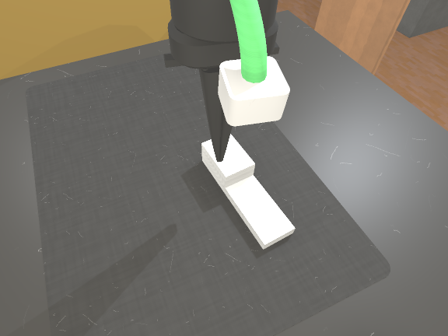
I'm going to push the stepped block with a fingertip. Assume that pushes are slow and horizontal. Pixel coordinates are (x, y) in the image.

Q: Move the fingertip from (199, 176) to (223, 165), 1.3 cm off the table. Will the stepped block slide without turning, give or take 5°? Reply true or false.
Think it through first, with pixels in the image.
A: In the image, it goes mostly right.
The center of mass is at (236, 176).
The push's line passes above the center of mass.
Pushing right, above the center of mass, turns it clockwise.
Answer: false
